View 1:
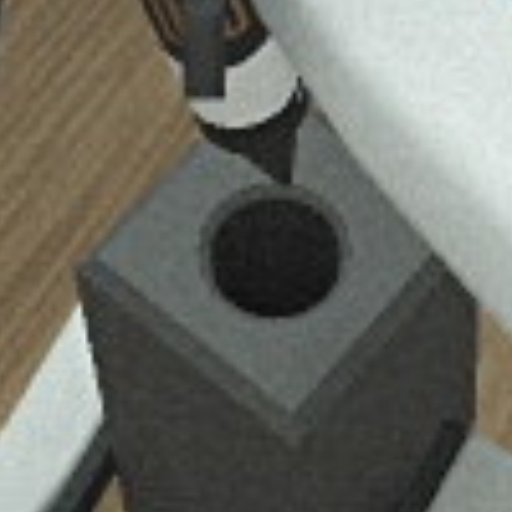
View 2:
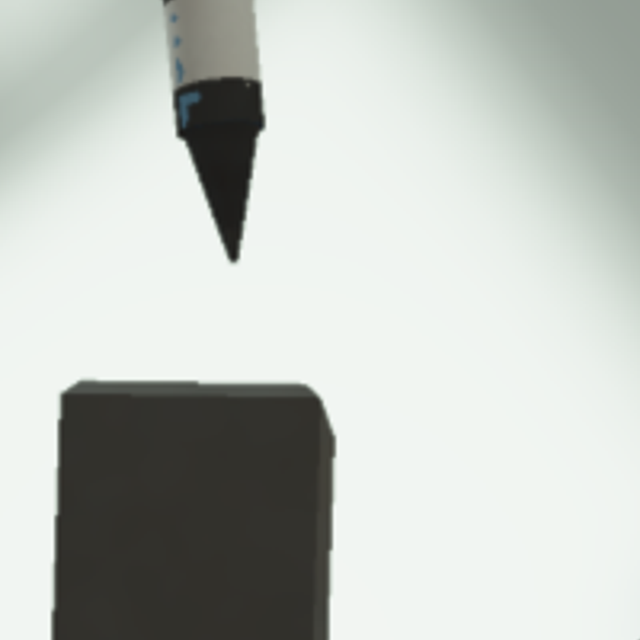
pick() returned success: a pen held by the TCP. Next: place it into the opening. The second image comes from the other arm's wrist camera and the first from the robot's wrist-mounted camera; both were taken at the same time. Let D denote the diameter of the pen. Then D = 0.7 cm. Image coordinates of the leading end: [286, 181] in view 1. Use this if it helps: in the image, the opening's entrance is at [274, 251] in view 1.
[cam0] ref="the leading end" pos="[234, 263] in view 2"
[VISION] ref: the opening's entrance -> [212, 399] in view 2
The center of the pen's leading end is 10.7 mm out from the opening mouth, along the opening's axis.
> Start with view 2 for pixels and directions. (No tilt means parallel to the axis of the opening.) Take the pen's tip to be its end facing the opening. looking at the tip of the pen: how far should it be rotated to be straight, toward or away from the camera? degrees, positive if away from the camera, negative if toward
-6°

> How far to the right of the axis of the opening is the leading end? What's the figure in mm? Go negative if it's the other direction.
1.4

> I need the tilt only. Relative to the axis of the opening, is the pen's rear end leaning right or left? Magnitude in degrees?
Left, 8°

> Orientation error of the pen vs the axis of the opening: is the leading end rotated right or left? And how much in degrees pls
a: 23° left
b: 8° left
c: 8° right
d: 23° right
c
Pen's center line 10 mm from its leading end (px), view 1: [252, 101]
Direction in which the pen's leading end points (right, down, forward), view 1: [0.24, 0.65, 0.72]
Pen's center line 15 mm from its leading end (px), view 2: [214, 66]
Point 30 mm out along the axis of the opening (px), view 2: [225, 17]
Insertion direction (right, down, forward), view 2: [-0.03, 1.00, 0.00]
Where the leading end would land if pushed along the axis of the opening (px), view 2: [229, 400]
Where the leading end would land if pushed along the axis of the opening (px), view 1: [292, 261]

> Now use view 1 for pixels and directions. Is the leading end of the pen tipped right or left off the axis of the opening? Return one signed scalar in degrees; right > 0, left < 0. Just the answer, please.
10

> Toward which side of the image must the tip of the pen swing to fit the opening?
Left

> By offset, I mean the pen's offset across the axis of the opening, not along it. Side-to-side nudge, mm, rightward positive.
-1.1 mm
